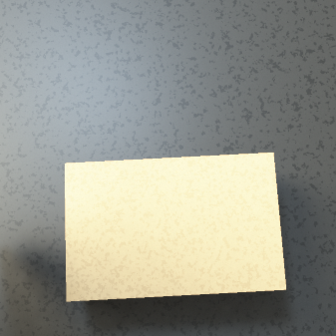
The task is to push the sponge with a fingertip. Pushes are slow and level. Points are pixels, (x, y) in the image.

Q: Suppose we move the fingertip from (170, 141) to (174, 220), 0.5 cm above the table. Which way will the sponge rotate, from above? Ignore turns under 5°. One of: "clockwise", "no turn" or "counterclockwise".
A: no turn
